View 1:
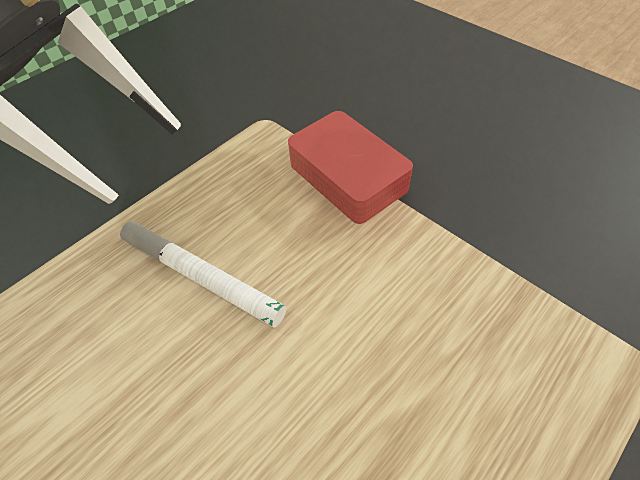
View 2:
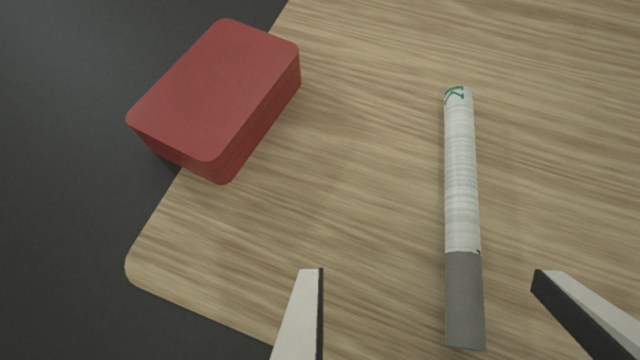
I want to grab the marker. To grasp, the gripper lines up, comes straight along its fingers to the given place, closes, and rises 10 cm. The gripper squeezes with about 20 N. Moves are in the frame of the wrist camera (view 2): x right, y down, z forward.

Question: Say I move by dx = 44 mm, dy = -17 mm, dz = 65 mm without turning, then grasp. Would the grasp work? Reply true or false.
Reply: true

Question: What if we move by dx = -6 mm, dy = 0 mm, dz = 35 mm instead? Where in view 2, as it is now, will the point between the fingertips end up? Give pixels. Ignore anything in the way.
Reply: [385, 253]

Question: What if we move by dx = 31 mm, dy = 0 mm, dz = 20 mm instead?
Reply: [492, 262]
